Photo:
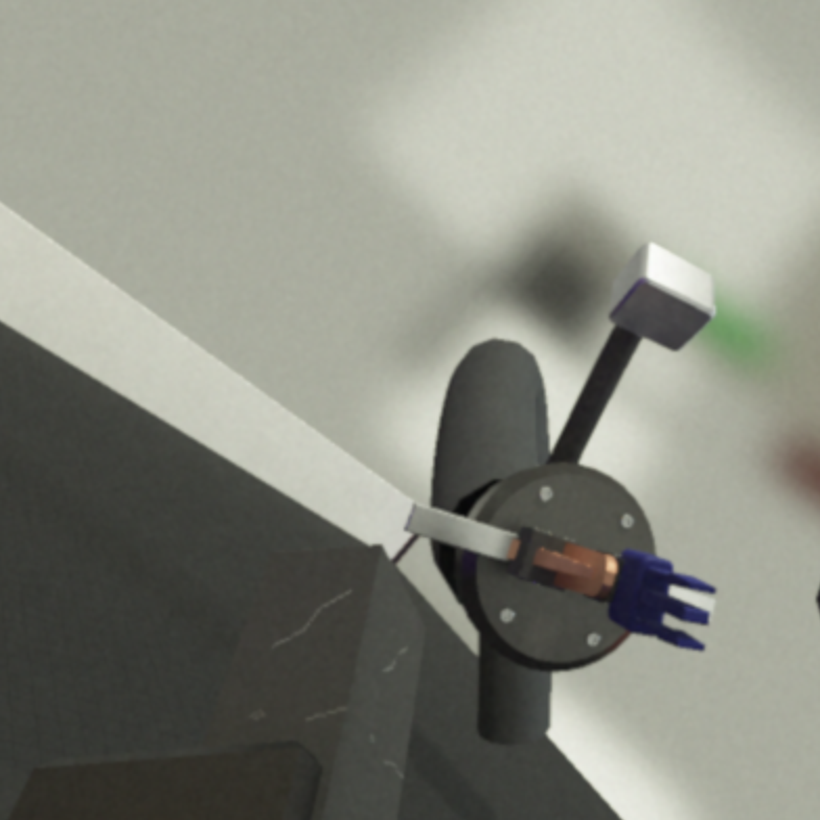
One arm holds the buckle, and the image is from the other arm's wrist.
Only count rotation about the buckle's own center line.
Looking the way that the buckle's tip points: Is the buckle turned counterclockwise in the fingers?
no
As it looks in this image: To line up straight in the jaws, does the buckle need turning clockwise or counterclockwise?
clockwise
